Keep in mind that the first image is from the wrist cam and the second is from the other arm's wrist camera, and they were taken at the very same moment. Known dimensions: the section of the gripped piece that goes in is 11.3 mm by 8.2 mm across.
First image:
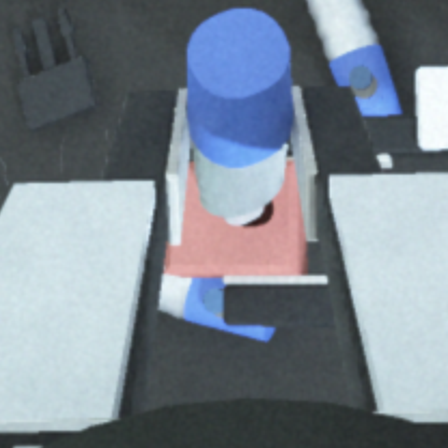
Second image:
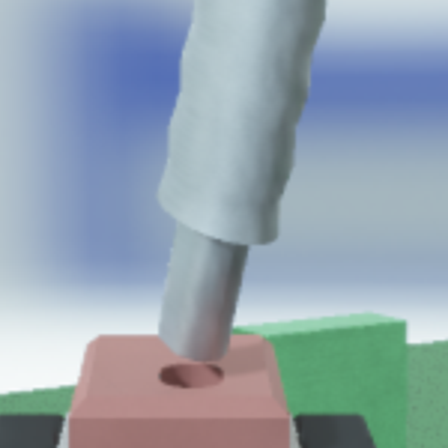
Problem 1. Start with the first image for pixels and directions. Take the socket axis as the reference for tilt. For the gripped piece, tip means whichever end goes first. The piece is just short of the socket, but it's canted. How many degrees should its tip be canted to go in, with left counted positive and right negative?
-10°

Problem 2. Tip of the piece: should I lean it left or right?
Right.

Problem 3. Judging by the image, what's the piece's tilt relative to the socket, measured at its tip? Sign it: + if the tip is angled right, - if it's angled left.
-10°

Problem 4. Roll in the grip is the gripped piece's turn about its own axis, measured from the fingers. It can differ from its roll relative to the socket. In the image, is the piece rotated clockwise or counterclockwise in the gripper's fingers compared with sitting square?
counterclockwise

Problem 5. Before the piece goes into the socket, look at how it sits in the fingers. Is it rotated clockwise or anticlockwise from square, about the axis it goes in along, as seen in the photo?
It's rotated anticlockwise from square.

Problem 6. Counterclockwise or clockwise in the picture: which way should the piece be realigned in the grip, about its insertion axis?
clockwise

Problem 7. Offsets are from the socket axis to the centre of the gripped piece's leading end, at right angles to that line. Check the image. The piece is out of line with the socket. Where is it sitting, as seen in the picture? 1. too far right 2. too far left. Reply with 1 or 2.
2

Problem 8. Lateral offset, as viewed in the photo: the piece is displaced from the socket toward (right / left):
Left

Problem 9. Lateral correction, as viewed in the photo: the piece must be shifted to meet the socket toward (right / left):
Right

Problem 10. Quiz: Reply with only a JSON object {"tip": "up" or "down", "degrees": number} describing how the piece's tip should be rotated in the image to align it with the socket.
{"tip": "up", "degrees": 10}

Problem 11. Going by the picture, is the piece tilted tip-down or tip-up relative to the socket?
tip-down

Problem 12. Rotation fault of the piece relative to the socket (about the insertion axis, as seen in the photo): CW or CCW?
CCW

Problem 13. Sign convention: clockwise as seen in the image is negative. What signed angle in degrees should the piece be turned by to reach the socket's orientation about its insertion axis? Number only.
-28
